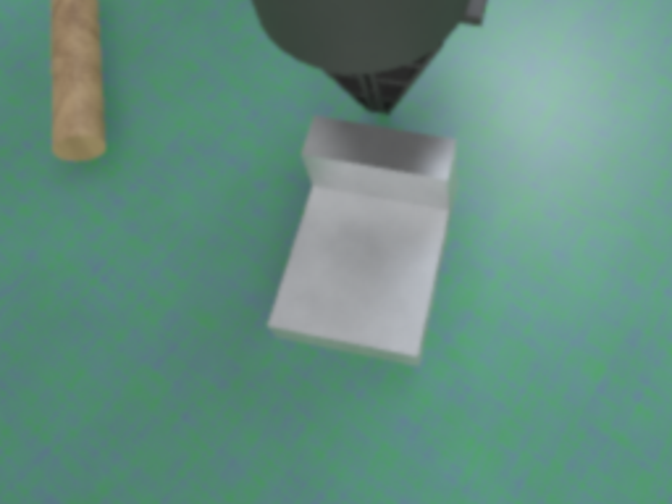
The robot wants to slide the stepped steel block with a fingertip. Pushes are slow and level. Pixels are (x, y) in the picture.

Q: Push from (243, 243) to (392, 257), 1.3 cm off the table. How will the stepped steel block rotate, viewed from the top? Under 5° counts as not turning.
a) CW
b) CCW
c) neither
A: b
